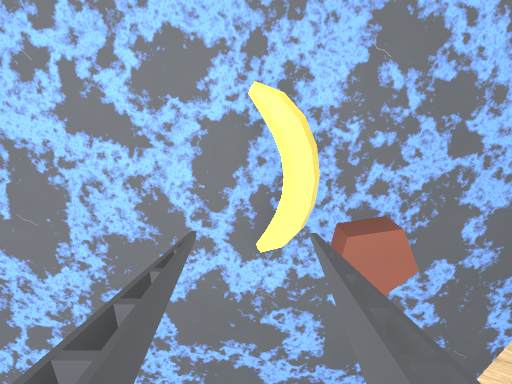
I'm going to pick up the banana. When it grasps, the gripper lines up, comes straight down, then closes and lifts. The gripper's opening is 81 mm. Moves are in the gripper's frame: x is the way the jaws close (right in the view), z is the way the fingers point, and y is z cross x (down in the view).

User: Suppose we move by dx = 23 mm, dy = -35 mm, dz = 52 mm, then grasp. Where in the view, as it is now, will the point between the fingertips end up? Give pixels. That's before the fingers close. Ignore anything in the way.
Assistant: (280, 172)

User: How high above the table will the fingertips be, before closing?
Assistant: 10 mm

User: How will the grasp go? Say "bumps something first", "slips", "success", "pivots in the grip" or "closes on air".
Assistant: success

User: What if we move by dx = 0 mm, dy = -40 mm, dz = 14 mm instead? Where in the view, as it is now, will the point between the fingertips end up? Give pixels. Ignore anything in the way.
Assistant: (254, 175)

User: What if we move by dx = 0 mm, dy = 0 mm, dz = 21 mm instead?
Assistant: (253, 222)
